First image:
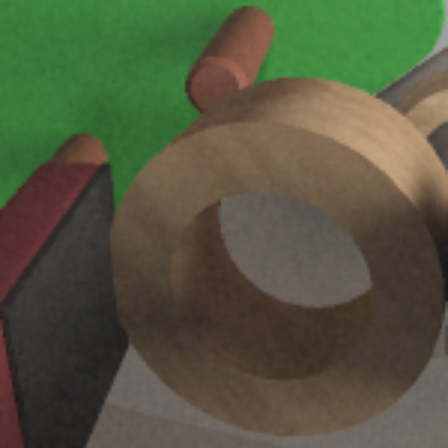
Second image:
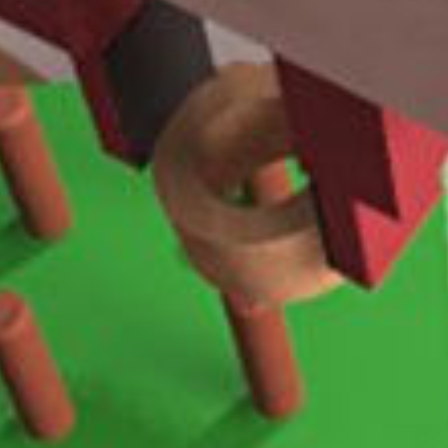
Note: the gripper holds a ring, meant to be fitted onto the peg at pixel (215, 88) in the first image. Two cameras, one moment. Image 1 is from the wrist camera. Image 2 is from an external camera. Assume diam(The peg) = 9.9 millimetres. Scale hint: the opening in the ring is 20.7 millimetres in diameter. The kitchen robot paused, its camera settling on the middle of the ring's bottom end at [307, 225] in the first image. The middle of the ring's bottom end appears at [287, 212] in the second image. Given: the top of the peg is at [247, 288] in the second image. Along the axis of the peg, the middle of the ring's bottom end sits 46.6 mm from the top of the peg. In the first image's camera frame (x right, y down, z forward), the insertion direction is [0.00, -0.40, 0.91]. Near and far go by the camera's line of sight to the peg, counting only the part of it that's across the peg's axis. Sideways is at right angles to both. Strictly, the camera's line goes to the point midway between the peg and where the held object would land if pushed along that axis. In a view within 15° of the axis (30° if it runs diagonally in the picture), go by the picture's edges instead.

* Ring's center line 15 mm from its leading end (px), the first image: [274, 281]
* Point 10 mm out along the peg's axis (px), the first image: [204, 106]
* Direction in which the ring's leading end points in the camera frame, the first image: [0.15, -0.40, 0.90]
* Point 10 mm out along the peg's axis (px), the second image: [239, 260]
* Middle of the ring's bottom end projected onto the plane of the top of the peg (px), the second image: [320, 346]
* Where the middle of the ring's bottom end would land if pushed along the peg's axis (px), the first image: [328, 109]

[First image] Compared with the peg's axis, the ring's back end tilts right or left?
Left

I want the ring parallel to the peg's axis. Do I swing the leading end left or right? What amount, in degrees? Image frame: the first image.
Left, 8.2°

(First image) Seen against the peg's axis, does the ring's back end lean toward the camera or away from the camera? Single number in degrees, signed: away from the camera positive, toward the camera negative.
+3.3

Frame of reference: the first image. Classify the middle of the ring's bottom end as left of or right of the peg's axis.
Right

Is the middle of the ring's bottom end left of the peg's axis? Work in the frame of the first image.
No
